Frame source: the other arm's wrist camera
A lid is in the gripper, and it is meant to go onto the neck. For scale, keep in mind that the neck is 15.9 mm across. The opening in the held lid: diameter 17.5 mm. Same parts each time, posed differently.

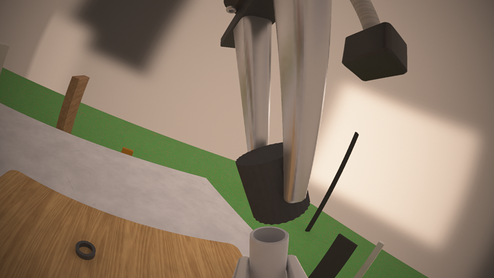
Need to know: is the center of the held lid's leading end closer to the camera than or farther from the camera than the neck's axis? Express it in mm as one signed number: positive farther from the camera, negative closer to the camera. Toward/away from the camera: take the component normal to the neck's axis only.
-1.4

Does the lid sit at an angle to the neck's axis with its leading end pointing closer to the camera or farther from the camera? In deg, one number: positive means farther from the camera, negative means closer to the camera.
10

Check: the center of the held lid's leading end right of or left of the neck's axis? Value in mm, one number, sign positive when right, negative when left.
4.1

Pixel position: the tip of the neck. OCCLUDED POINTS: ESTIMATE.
(269, 234)

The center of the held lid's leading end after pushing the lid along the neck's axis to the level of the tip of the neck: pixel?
(279, 236)

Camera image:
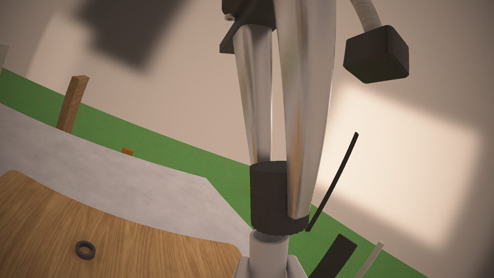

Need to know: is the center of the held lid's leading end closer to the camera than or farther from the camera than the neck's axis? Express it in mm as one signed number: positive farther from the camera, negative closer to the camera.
-2.0

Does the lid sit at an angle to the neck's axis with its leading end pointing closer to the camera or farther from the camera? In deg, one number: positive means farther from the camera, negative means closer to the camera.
2

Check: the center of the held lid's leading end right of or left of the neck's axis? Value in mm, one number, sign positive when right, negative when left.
3.9

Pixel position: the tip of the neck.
(269, 234)

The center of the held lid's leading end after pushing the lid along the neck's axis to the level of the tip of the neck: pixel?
(278, 237)

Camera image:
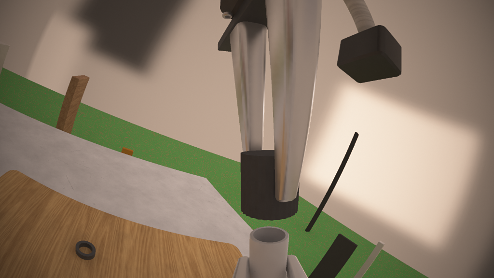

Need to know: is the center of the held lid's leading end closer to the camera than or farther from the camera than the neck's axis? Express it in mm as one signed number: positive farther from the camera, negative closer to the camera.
0.6

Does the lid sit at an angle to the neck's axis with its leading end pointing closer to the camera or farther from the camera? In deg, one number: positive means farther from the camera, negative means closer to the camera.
0

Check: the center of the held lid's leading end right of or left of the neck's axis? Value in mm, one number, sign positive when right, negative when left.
-0.4

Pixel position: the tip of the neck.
(269, 234)

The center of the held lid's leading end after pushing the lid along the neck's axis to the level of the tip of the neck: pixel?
(268, 233)

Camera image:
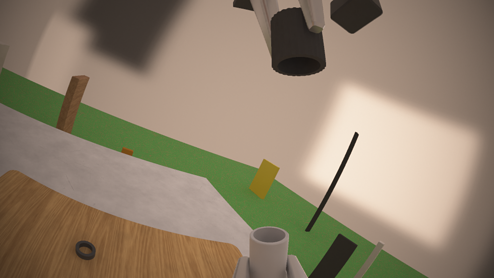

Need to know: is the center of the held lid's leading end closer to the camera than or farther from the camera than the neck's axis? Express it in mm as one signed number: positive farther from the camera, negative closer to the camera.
5.6

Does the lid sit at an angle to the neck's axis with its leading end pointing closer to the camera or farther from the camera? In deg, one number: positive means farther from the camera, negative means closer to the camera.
-6

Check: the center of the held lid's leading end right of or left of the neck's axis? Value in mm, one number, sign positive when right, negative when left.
11.0

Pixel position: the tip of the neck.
(269, 234)

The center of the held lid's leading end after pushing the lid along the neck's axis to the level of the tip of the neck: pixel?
(296, 229)

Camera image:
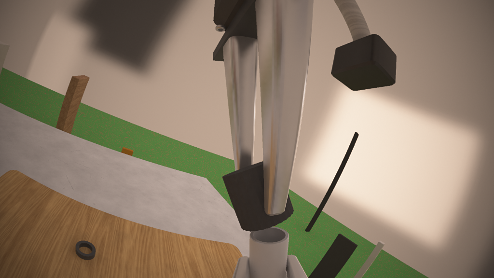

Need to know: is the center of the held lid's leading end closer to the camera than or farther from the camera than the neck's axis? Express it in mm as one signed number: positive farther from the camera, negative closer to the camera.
1.7

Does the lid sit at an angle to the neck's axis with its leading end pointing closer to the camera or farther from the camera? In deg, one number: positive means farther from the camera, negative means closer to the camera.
-4

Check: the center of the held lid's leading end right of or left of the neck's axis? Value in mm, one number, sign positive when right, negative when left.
-1.0

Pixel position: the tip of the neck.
(269, 234)

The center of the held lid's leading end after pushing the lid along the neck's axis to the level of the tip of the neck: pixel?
(266, 232)

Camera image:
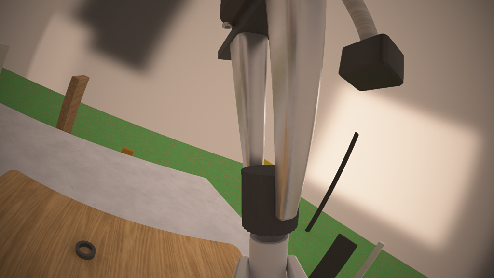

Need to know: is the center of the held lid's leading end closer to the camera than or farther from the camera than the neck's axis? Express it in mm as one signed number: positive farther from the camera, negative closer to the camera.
0.0

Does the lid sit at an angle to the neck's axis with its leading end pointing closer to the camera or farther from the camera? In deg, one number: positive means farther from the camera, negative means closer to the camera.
0

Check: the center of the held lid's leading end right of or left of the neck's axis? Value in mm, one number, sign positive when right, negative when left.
0.0

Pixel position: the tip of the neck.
(269, 234)

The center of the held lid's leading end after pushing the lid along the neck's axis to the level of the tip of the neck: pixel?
(269, 234)

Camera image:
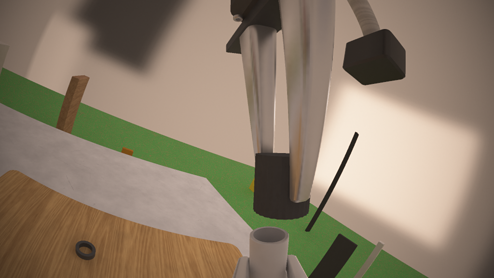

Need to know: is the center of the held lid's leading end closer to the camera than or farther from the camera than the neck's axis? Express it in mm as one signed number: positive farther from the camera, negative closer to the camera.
2.2

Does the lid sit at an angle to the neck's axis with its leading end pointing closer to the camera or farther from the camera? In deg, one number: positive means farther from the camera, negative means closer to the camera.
-3

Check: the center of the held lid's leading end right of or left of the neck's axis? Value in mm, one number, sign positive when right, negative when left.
4.2

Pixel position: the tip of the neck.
(269, 234)

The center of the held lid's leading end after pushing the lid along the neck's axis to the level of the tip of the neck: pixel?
(279, 232)

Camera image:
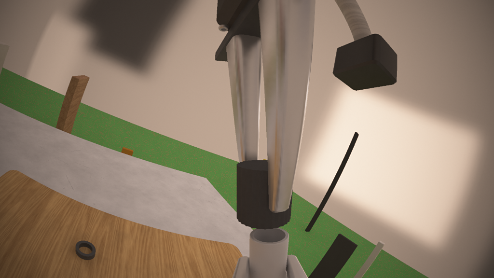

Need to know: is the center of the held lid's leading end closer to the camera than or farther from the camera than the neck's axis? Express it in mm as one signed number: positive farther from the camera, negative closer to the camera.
3.9

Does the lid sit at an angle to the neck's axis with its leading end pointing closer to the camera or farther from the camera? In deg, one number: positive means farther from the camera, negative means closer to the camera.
2

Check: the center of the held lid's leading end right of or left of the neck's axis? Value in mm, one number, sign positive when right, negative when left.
-2.6

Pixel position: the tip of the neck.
(269, 234)

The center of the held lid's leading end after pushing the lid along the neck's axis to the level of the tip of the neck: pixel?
(263, 230)
